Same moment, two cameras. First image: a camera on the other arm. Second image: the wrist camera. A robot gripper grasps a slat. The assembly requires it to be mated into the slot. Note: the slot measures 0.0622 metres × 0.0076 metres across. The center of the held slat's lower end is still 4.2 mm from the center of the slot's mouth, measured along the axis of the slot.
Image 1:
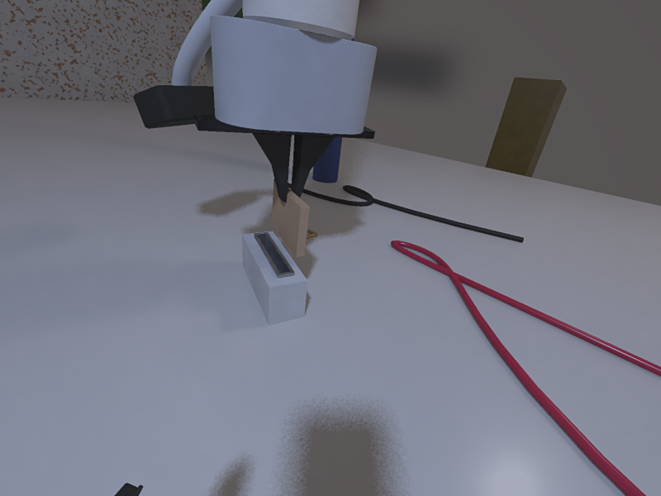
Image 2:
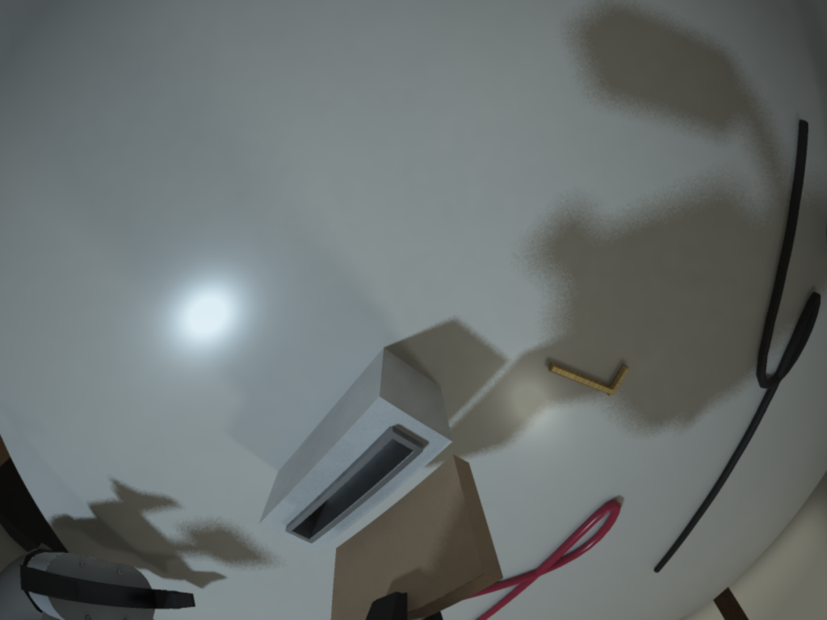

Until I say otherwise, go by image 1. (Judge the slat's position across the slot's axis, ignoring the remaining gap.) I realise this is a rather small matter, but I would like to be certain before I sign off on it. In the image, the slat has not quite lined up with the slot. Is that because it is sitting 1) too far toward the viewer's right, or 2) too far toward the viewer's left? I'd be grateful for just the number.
1
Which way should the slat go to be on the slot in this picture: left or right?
left
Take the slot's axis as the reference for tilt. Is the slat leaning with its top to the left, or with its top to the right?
Top to the right
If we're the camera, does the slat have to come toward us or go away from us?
toward us
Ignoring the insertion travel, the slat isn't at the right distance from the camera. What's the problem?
It's too far from the camera.
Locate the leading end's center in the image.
(286, 239)
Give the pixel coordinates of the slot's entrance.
(272, 251)
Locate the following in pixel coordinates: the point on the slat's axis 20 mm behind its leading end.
(288, 215)
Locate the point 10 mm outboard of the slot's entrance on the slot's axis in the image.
(272, 239)
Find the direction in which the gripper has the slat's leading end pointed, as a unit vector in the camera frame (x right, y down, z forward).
[-0.14, 0.90, 0.41]
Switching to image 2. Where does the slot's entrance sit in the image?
(343, 499)
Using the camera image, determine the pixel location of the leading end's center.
(394, 513)
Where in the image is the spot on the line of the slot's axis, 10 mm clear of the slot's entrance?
(340, 522)
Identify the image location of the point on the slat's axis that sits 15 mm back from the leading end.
(396, 551)
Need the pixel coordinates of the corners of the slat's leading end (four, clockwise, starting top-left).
(336, 547), (452, 453), (468, 462), (351, 553)
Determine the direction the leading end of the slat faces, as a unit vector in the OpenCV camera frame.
[-0.08, -0.33, 0.94]
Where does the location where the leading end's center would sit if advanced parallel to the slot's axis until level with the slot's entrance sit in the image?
(394, 503)
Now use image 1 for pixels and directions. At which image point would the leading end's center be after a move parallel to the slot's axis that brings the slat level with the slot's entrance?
(286, 243)
